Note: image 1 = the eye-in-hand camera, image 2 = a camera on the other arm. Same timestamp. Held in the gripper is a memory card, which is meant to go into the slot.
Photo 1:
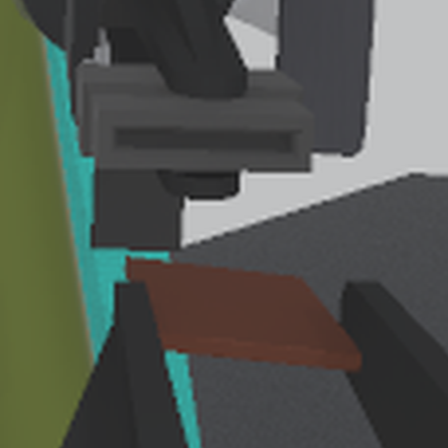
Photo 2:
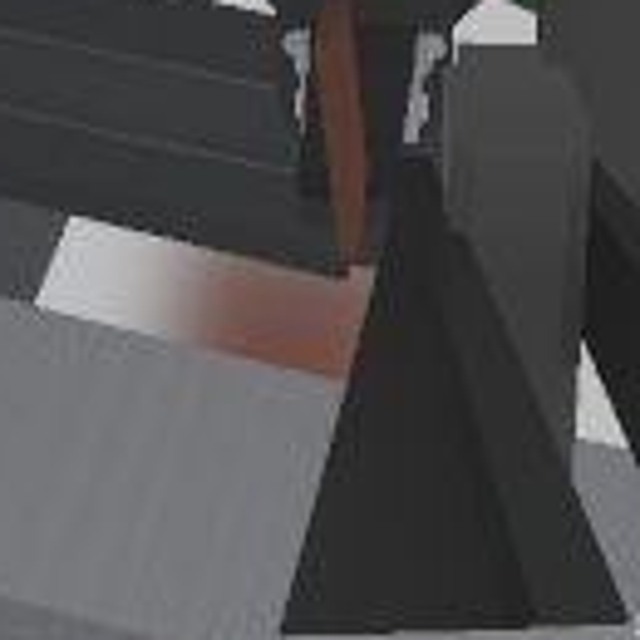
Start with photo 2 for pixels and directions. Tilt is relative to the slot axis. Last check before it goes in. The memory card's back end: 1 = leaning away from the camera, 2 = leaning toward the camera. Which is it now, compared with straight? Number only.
2
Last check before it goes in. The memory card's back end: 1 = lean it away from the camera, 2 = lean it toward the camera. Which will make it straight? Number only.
1
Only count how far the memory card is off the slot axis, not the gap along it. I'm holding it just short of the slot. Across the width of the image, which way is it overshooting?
To the left.
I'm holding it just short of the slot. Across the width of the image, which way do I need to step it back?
To the right.
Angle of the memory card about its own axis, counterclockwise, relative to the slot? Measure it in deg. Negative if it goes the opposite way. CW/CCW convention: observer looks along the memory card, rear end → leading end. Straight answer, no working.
-6
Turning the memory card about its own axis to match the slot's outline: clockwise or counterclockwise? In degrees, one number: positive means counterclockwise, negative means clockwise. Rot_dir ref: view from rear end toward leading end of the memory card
6
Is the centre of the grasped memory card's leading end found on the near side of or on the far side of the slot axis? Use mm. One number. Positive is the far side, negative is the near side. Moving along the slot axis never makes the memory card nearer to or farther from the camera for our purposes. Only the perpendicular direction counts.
-1.1
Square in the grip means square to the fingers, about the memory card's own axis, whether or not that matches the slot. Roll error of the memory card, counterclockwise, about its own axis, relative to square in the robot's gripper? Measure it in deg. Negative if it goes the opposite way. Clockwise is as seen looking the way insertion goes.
-8
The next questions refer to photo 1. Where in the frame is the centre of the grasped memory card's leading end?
(213, 273)
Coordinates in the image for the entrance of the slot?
(206, 141)
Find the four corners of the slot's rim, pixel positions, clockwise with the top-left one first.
(117, 130), (294, 135), (293, 153), (116, 148)
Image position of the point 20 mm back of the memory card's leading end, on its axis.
(241, 320)
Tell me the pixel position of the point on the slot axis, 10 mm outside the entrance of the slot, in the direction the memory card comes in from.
(215, 156)
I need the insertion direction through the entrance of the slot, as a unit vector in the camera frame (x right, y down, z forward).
[-0.02, -0.25, 0.97]
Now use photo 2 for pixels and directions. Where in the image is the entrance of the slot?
(493, 188)
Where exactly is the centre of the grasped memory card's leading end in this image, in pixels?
(336, 155)
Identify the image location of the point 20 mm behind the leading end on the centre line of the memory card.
(344, 101)
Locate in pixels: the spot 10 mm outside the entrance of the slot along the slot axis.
(488, 160)
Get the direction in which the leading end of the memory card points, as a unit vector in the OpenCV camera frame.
[-0.11, 0.30, -0.95]
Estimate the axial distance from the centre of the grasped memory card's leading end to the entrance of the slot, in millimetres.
8.6
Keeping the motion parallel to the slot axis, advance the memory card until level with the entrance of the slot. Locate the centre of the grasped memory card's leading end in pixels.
(333, 179)
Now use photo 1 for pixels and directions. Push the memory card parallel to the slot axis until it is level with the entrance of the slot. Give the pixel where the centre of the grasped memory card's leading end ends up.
(205, 256)
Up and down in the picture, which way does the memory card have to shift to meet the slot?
Up
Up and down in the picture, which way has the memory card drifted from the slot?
Down
